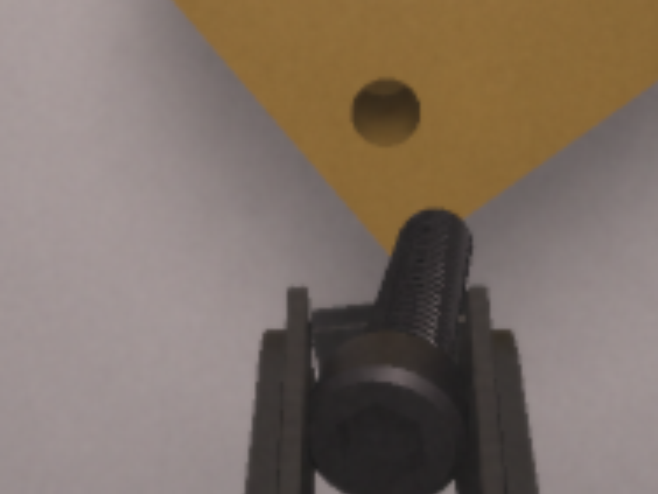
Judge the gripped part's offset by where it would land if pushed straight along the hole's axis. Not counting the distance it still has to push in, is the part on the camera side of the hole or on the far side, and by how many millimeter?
On the far side, 10.5 mm.

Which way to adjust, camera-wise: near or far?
Near.

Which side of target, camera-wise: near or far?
Far.

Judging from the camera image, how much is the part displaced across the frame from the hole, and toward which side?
5.0 mm toward the right

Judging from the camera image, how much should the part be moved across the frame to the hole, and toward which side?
5.0 mm toward the left

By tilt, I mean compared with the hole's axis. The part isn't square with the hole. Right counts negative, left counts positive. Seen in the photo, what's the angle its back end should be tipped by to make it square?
-9°

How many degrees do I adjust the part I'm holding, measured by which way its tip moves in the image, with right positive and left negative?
-9°
